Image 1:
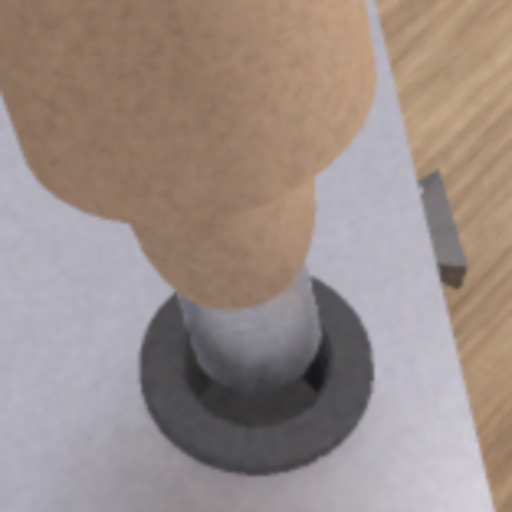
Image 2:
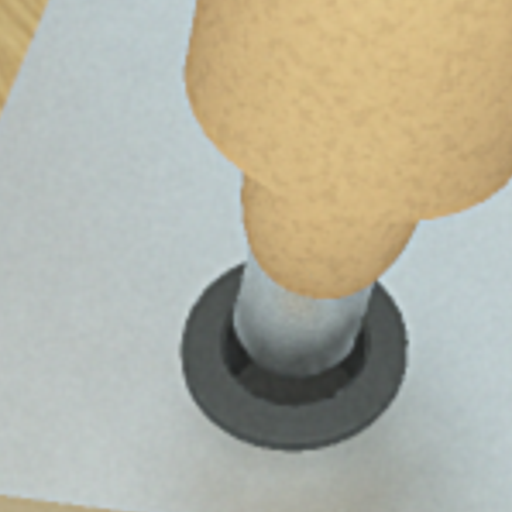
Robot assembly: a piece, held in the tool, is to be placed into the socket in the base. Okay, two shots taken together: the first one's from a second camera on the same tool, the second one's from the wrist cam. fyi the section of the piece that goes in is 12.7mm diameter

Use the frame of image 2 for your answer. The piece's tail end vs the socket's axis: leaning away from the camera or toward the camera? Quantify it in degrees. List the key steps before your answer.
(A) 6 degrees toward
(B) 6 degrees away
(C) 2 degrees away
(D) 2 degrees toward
Tip at [291, 339]
30 mm back along its center line: [350, 131]
If it were straight, that would be at [298, 150]
The difference has a component of 25.1 px away from the camera
At about 8.48 px/mm, that's 25.1 / 8.48 = 3.0 mm
Its tail end leans asin(3.0 / 30) = 6° that way, so its tip points toward the camera
Final answer: B

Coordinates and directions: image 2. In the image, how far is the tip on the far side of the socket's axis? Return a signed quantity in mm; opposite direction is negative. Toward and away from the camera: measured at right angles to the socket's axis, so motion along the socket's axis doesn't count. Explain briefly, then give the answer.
Image 2: tip at [291, 339], socket at [295, 340]
Image 1: tip at [261, 355], socket at [254, 357]
Let g be the gap along the axis, d the offset away from image 2's camera, and s the offset to the right in image 2
s ≈ -0.5 mm
In image 2 it looks 0.1 mm out along the axis: 0.55 g + 0.84 d = 0.1
In image 1 it looks 0.7 mm across the axis (right is positive): -0.98 d - 0.18 s = 0.7
Solving: g = 1.1 mm, d = -0.6 mm
Final answer: -0.6

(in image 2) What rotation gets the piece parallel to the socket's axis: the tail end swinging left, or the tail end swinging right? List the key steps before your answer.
Tip at [291, 339]
30 mm back along its center line: [350, 131]
If it were straight, that would be at [298, 150]
The difference has a component of 51.0 px right
At about 11.21 px/mm, that's 51.0 / 11.21 = 4.5 mm
Its tail end leans asin(4.5 / 30) = 9° that way, so its tip points left
Final answer: Left
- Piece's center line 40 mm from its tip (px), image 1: [182, 47]
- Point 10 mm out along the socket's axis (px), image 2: [298, 284]
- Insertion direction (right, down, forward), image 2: [-0.12, 0.69, 0.71]
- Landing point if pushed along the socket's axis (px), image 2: [290, 344]
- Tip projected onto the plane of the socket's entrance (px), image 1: [261, 360]
